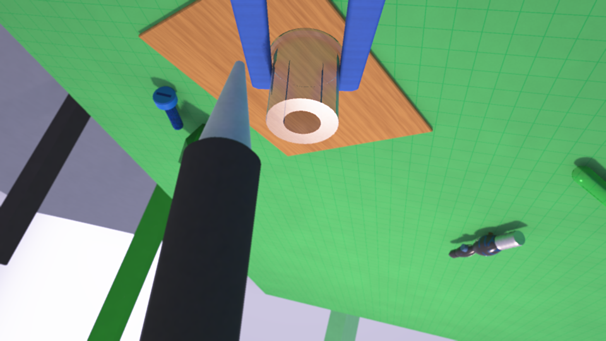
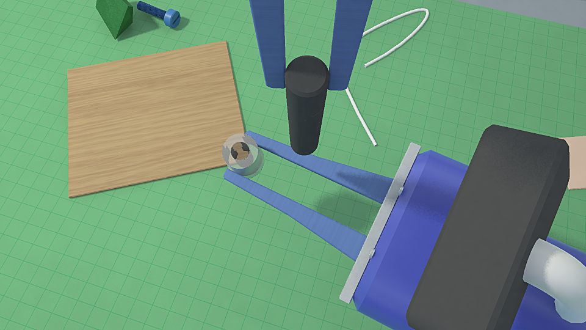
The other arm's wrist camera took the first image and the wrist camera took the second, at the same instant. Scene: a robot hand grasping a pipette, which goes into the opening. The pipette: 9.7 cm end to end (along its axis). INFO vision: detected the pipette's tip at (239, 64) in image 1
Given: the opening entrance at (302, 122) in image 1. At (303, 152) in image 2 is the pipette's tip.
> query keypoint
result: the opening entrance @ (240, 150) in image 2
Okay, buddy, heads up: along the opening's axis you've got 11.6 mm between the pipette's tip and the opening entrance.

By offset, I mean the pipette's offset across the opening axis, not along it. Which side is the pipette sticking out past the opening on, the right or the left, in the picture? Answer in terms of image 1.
left

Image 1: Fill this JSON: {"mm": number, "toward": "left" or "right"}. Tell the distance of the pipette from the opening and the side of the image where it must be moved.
{"mm": 15.1, "toward": "right"}

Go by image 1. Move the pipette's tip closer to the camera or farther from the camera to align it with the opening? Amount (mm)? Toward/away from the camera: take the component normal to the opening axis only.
30.3 mm farther

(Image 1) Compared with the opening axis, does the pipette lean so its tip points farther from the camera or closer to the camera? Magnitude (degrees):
0.0°
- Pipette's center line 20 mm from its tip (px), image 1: (224, 151)
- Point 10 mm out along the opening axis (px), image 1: (299, 154)
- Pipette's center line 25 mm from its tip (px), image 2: (304, 140)
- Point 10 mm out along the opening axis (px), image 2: (237, 146)
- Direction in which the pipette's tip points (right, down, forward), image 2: [0.02, 0.20, 0.98]
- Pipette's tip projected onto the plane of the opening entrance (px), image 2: (303, 157)
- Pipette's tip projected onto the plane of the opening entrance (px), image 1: (247, 23)
